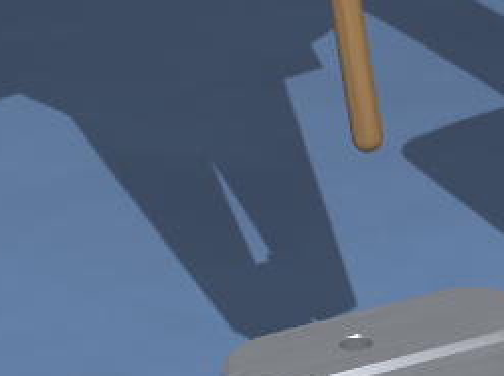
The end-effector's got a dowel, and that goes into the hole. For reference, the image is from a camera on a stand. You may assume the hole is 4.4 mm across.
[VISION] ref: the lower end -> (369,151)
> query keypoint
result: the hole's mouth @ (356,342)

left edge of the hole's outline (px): (339,343)
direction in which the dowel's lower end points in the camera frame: [0.10, 0.88, 0.47]
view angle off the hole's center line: 64.3 deg
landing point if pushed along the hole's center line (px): (376,276)
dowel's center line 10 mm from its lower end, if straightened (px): (365,79)
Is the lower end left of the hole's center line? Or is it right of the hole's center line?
right
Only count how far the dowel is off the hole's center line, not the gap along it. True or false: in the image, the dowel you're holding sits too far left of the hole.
False
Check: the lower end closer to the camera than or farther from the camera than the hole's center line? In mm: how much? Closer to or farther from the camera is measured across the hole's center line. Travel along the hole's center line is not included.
20.4 mm farther
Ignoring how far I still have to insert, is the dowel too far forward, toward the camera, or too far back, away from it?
It's too far back.
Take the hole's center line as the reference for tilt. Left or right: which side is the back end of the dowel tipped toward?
Left
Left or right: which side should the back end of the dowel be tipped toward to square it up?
Right
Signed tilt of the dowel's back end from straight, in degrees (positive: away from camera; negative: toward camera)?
+4.1°
